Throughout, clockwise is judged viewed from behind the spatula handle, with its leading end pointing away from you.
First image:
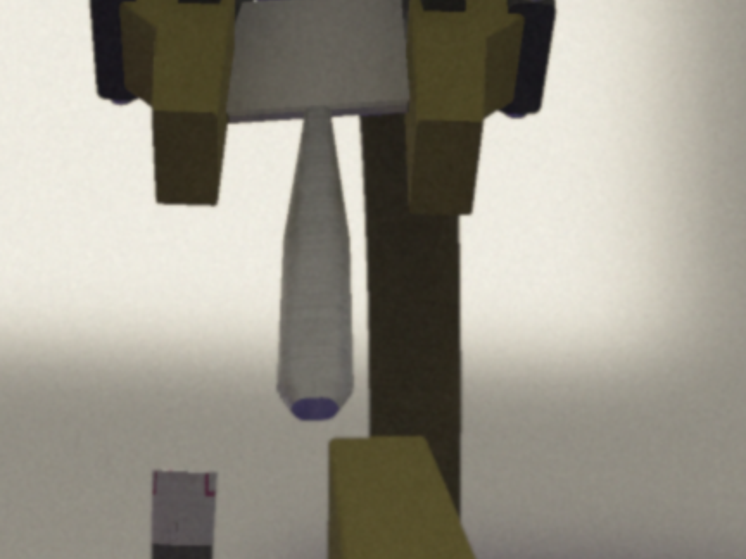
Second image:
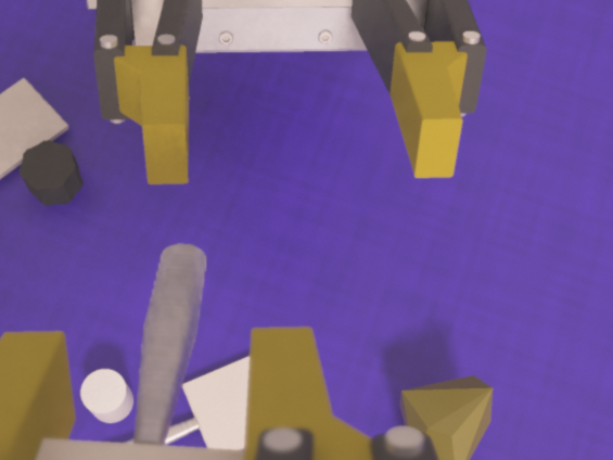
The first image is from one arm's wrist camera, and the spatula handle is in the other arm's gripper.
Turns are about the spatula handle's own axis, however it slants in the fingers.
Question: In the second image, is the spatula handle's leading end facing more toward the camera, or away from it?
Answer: Away
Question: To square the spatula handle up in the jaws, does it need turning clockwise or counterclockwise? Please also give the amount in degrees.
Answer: 6° counterclockwise
